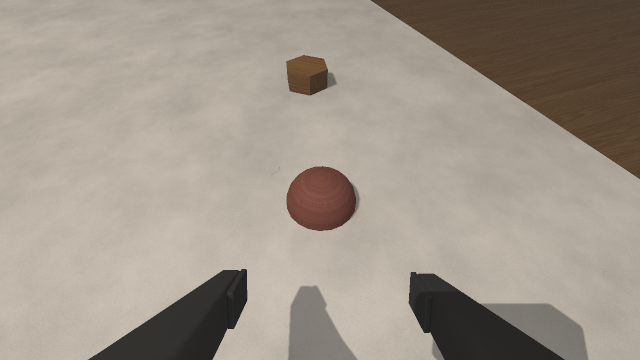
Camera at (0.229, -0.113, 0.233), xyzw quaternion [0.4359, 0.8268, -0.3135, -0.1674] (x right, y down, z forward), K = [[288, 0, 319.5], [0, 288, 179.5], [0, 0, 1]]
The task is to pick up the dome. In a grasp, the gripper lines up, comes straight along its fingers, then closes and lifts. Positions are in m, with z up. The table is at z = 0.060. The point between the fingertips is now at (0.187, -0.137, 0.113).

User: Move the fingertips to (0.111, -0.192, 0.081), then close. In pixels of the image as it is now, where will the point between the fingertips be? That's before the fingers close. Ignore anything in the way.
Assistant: (320, 173)

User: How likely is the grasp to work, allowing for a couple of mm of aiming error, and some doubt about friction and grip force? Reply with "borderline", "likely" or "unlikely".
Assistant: borderline

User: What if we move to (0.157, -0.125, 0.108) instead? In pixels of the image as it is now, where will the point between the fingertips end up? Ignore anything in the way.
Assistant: (384, 251)

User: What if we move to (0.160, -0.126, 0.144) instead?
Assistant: (394, 210)

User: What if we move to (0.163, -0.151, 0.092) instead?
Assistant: (329, 249)

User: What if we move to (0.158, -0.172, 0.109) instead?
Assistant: (303, 206)
